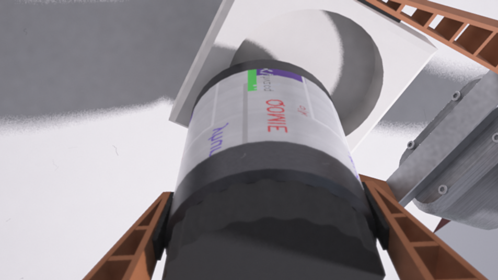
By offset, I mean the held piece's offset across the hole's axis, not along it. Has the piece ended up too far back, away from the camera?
Yes
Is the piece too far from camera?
Yes
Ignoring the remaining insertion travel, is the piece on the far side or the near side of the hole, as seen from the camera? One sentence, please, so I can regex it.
It is on the far side.
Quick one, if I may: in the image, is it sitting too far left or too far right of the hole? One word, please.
left
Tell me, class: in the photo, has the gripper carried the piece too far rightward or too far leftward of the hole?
It has carried it too far leftward.
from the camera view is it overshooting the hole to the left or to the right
to the left
